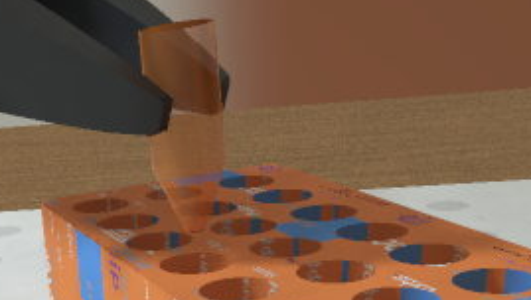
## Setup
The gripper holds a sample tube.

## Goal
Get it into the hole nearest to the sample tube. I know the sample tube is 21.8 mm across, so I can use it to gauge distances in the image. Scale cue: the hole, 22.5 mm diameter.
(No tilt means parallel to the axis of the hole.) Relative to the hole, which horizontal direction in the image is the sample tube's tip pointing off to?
Right

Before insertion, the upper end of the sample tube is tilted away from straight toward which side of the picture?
Left

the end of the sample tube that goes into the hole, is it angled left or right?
right

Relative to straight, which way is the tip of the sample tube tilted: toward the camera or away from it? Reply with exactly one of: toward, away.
toward
